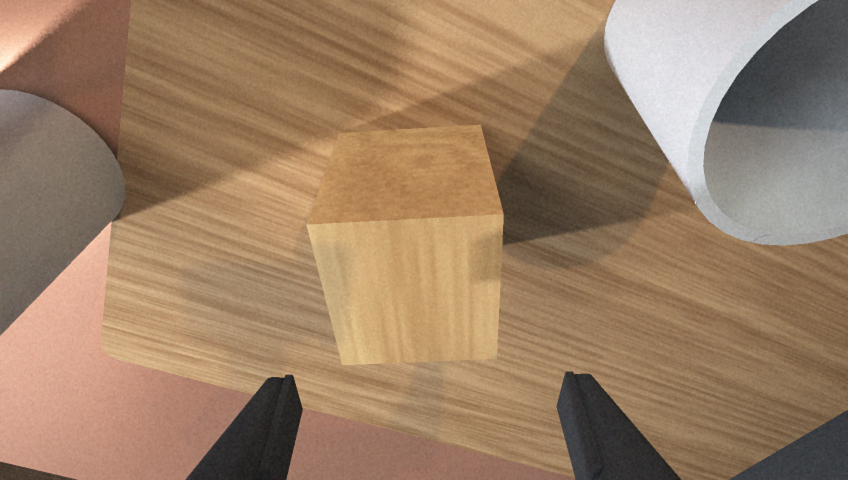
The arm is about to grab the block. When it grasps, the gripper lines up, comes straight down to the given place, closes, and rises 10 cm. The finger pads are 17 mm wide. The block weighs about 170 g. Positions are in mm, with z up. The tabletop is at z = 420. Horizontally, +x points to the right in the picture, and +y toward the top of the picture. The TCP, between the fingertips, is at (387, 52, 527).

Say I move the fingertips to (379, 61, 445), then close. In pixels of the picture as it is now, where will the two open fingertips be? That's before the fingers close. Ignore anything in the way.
(318, 212) and (499, 209)

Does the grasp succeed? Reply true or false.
true

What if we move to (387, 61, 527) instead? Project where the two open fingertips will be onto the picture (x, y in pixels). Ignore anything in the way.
(293, 370) and (566, 367)

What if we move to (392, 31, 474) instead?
(345, 312) and (532, 310)

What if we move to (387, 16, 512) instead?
(322, 416) and (533, 414)

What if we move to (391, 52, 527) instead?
(311, 392) and (573, 389)
